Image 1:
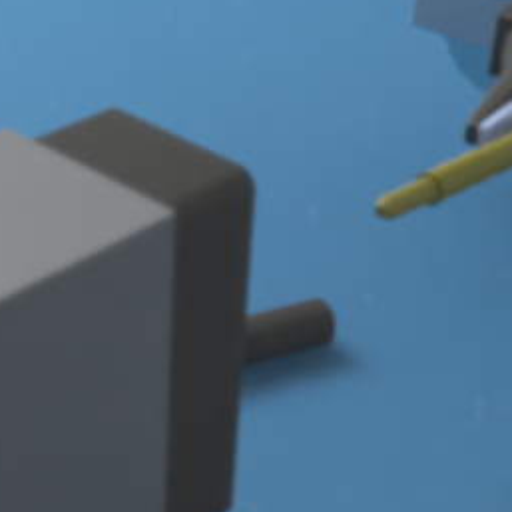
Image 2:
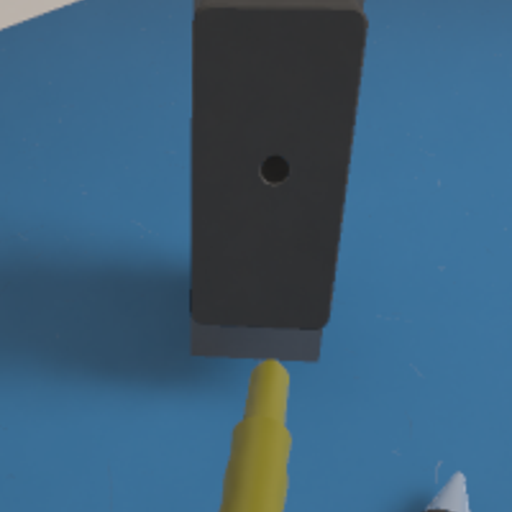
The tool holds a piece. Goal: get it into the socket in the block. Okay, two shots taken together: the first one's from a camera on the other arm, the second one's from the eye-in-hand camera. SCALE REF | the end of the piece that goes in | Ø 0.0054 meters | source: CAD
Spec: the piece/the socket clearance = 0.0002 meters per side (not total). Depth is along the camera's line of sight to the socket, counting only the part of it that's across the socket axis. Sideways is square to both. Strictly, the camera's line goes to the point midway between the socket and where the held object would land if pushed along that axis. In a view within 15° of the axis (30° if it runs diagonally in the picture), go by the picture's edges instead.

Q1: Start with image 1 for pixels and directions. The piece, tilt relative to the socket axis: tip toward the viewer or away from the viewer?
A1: away
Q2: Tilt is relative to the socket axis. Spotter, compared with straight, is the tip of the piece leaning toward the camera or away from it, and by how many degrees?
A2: Away from the camera, 3°
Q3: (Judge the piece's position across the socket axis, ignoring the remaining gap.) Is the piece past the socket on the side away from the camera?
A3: Yes
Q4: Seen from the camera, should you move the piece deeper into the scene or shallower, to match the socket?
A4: Shallower
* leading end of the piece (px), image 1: (379, 211)
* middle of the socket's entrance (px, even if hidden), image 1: (168, 298)
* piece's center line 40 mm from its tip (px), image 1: (496, 157)
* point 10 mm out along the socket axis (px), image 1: (208, 275)
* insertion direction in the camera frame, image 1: [-0.65, 0.38, -0.66]
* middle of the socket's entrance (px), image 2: (274, 170)
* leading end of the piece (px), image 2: (271, 367)
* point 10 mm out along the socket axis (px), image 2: (275, 188)
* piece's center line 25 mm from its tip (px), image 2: (254, 491)
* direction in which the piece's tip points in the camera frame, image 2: [0.18, -0.56, 0.81]
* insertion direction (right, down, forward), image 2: [0.10, -0.55, 0.83]
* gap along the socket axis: 61.1 mm
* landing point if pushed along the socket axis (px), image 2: (268, 203)
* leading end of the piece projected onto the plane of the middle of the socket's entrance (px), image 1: (170, 335)
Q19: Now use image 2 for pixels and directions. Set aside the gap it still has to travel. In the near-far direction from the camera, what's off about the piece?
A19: It's too far from the camera.
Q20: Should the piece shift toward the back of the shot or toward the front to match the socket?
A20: Toward the front
